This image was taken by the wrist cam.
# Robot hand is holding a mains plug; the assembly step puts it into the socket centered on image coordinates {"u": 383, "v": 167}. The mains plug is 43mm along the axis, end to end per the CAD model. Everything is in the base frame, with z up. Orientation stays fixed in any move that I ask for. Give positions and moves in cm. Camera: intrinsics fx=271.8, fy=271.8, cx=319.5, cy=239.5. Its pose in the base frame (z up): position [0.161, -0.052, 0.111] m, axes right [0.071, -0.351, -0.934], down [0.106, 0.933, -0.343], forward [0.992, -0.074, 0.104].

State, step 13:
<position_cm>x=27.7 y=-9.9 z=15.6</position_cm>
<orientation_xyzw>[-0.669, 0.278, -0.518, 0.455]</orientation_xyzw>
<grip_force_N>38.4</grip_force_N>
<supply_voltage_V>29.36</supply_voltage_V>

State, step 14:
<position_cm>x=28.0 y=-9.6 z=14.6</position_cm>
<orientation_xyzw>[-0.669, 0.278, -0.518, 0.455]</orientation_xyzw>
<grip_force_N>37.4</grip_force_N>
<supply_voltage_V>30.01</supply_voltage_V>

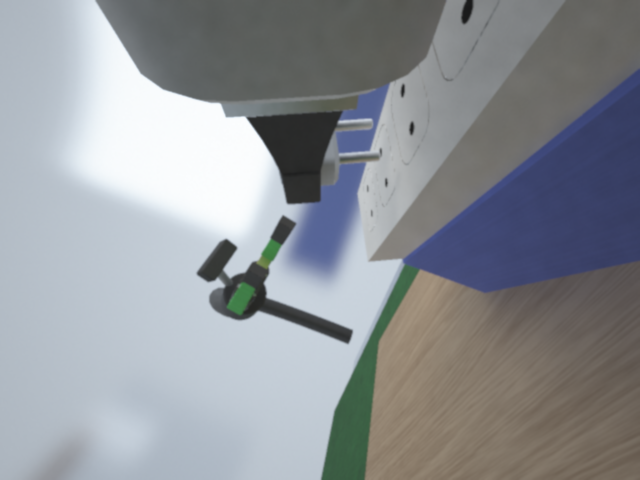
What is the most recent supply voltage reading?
30.01 V
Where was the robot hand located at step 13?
x=27.7 y=-9.9 z=15.6
